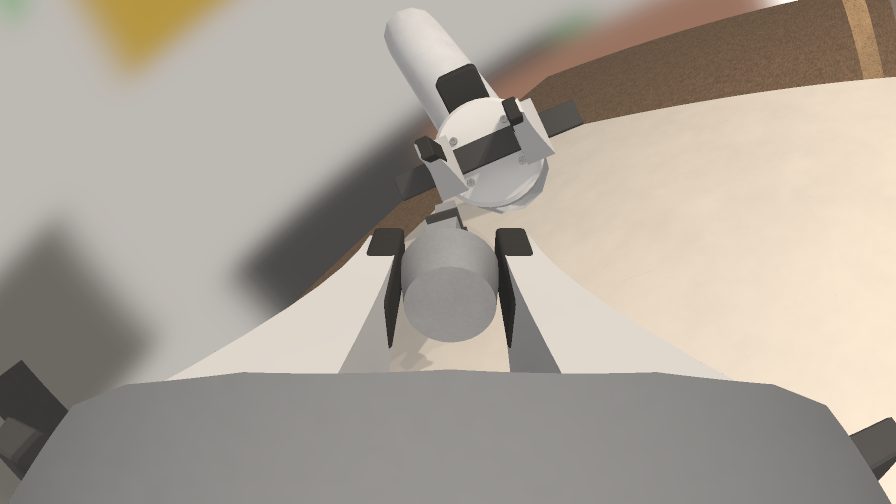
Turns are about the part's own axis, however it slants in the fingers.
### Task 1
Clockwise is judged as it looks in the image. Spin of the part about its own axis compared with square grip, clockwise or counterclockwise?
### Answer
counterclockwise
